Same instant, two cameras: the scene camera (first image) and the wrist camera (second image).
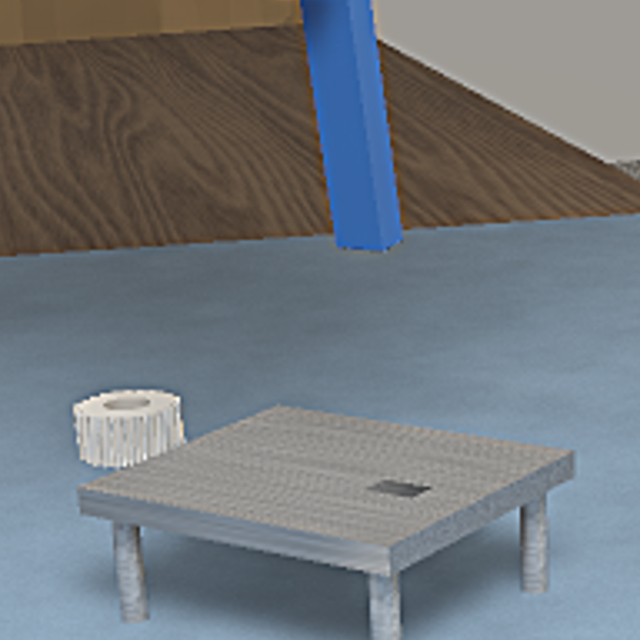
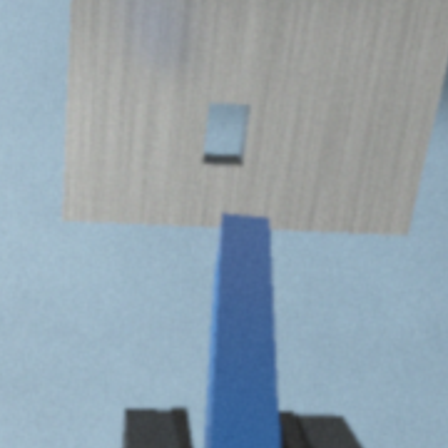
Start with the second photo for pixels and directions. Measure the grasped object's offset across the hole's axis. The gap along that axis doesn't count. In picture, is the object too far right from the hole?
No
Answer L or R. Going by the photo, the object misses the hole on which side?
L
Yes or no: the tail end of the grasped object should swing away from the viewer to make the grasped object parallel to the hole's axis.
Yes
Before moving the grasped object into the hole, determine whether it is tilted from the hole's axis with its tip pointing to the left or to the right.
Right
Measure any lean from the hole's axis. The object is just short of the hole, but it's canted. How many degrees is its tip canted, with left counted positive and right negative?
-7°
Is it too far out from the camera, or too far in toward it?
Too far in toward the camera, 2.0 mm.
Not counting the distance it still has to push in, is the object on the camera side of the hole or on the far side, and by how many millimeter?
On the camera side, 2.0 mm.
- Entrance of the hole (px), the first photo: (398, 488)
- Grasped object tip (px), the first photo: (369, 244)
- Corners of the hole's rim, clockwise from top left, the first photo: (363, 489), (385, 479), (432, 487), (411, 498)
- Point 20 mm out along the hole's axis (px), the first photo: (392, 375)
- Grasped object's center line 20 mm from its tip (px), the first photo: (352, 122)
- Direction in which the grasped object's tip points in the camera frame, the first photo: [0.12, 0.85, 0.51]
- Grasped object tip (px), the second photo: (241, 249)
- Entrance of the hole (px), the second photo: (226, 134)
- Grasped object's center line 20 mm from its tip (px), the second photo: (240, 330)
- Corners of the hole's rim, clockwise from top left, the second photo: (209, 102), (251, 104), (242, 166), (202, 164)
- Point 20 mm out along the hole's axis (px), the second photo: (243, 184)
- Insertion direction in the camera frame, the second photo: [-0.02, -0.53, 0.85]
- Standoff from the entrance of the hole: 42.5 mm
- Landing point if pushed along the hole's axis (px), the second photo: (205, 129)
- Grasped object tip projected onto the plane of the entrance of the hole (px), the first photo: (383, 493)
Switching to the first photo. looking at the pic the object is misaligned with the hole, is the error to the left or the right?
to the left
